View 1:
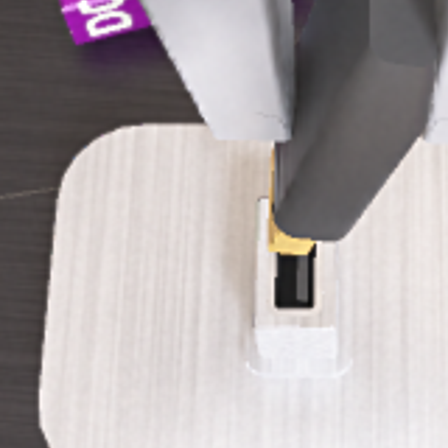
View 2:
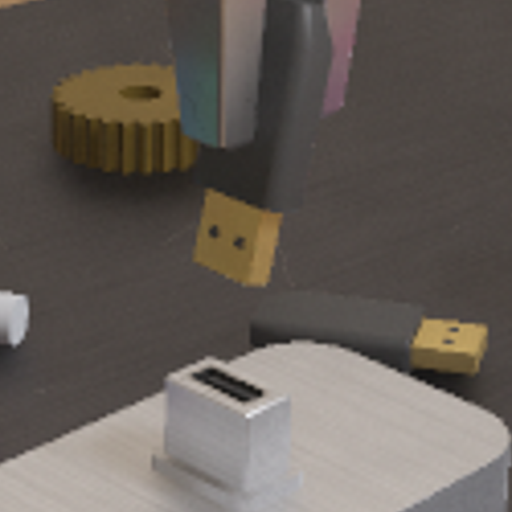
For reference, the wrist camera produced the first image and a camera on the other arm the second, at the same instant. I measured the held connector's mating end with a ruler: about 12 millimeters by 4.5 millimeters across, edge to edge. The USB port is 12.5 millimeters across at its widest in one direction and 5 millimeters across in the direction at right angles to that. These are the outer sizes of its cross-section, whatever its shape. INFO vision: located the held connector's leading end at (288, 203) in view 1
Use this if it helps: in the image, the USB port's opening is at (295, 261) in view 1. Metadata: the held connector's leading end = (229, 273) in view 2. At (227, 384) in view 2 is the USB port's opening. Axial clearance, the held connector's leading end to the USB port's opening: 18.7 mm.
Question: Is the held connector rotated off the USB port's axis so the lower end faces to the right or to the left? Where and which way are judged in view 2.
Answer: left
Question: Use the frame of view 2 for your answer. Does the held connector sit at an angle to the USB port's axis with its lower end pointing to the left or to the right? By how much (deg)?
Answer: 11° left
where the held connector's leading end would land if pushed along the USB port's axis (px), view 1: (295, 262)
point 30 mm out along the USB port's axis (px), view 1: (283, 158)
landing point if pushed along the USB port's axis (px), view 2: (228, 385)
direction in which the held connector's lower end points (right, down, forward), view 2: [-0.20, 0.97, 0.16]
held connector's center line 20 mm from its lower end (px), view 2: (256, 144)
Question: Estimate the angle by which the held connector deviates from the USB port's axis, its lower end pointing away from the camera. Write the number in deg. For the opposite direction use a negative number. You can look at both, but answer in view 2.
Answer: -10
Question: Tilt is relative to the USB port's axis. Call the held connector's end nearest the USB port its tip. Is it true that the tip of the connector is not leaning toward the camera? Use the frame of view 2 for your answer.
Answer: No
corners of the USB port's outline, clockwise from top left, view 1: (277, 215), (316, 215), (314, 309), (274, 309)
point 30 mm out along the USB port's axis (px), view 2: (230, 203)
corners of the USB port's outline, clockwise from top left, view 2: (187, 376), (210, 366), (268, 393), (245, 404)
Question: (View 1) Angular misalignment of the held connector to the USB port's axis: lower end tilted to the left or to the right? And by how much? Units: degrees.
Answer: 15° left
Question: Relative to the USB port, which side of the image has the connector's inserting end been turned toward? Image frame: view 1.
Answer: Left
